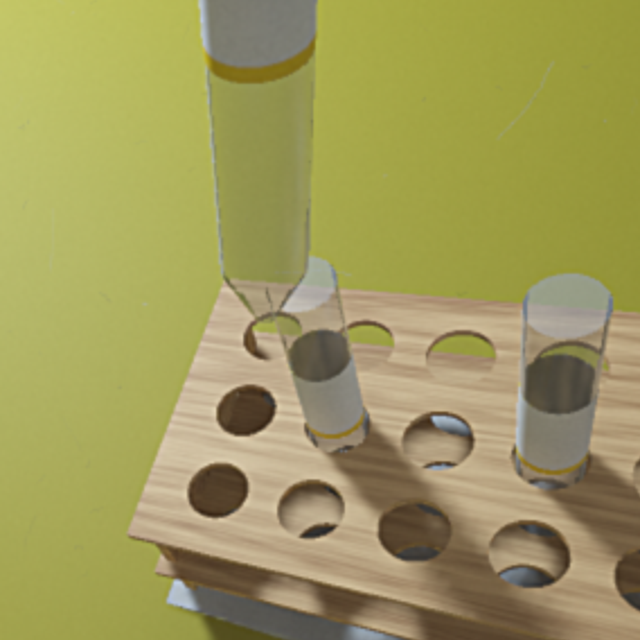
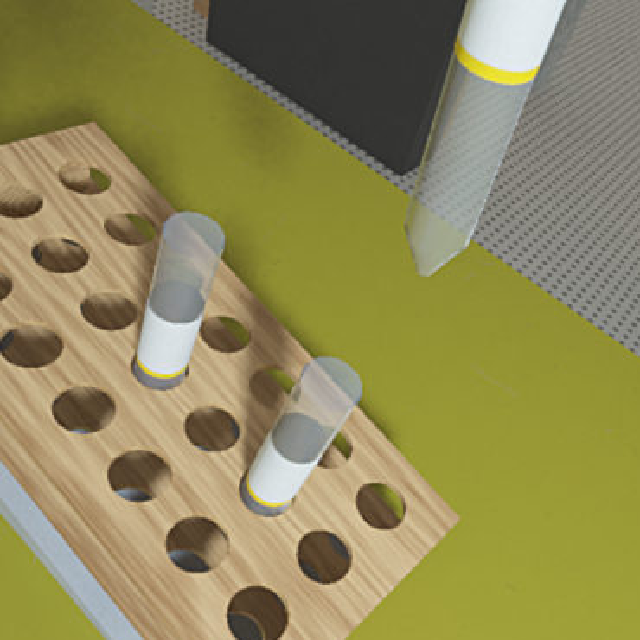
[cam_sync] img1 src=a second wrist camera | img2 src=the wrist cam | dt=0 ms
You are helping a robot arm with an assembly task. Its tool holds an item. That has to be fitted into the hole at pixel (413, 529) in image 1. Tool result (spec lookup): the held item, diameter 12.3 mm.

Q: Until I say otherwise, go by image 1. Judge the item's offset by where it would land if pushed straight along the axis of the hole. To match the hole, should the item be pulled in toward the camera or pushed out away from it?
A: Pulled in
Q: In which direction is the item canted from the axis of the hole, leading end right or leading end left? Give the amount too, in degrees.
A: Left, 10°
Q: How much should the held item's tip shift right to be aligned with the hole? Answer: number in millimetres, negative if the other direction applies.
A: +15.5
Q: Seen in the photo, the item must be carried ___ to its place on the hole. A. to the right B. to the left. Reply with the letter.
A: A
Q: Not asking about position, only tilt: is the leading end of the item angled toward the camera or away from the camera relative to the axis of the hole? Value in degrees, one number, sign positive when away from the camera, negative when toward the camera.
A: -3
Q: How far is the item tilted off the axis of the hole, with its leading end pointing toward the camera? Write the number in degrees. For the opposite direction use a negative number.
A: +3
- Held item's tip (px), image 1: (265, 316)
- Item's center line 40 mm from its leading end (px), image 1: (260, 91)
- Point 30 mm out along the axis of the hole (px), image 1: (402, 460)
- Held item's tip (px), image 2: (423, 270)
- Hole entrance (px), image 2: (275, 387)
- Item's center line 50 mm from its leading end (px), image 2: (505, 29)
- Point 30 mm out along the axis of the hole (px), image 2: (307, 322)
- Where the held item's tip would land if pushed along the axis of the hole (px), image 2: (317, 436)
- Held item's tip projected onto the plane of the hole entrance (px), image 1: (327, 509)
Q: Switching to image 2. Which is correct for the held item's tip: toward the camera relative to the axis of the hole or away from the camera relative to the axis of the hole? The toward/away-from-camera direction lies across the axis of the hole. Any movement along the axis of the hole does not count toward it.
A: Toward
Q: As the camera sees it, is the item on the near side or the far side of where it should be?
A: the near side
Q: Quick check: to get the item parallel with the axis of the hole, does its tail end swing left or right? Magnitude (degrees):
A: Right, 10°
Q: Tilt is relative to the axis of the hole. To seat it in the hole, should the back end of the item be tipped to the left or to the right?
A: right
